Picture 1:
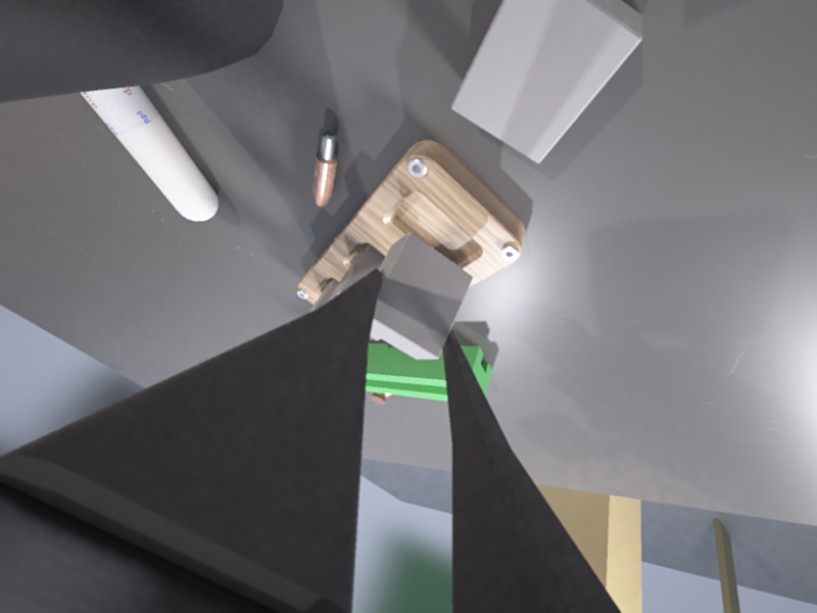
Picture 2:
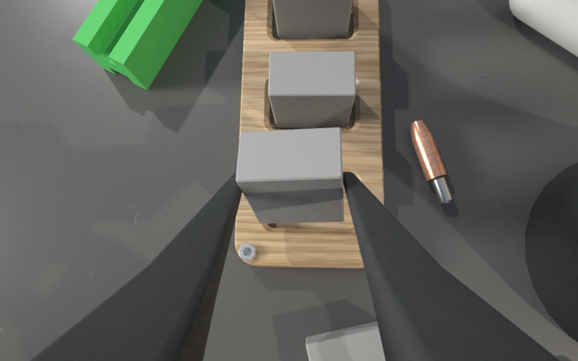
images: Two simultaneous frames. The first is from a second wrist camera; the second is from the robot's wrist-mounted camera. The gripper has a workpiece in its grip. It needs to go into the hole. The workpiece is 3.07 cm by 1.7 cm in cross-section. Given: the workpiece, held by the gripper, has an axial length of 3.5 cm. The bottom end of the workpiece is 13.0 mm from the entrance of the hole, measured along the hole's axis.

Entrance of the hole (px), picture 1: (432, 236)
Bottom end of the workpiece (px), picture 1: (432, 260)
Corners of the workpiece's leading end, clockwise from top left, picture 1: (393, 244), (411, 231), (472, 276), (450, 284)
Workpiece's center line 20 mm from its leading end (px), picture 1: (411, 303)
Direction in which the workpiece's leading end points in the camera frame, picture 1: [0.41, -0.85, 0.33]
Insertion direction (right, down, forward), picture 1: [0.35, -0.74, 0.57]
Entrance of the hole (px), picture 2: (311, 200)
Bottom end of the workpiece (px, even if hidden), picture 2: (301, 201)
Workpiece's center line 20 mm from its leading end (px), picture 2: (294, 176)
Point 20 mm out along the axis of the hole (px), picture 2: (311, 191)
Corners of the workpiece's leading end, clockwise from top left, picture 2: (262, 182), (341, 180), (342, 221), (260, 222)
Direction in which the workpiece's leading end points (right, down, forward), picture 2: [0.13, 0.44, 0.89]
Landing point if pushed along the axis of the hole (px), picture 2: (302, 206)
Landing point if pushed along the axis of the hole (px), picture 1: (442, 239)

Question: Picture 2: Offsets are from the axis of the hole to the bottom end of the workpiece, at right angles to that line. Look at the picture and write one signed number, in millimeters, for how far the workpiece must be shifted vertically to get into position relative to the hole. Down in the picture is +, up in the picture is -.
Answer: -2.4 mm

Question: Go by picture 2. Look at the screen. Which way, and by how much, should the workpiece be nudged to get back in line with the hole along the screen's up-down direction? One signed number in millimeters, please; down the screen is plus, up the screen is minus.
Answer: -2.4 mm

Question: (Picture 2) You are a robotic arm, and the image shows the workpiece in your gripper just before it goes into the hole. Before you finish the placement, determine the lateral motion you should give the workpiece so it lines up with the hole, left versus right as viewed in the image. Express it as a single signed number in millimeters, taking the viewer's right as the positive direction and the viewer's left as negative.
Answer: +3.6 mm

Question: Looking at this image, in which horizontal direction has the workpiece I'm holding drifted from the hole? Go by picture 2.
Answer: To the left.

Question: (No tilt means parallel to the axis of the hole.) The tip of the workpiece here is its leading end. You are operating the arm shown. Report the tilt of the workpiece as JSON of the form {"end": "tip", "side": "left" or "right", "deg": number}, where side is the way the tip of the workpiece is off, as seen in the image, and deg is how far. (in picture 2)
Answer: {"end": "tip", "side": "right", "deg": 5}

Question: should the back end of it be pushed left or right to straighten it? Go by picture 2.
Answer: right

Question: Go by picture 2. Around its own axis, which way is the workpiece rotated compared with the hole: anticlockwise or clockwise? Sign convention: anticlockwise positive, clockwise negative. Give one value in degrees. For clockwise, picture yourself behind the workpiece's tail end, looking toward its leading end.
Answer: 1

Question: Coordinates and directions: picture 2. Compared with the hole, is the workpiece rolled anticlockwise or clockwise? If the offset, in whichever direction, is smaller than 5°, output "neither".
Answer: neither

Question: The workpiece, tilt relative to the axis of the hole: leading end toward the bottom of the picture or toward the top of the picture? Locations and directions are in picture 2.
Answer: Down

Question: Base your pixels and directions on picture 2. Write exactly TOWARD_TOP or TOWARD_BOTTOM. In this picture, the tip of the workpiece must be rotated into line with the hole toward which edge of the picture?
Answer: TOWARD_TOP
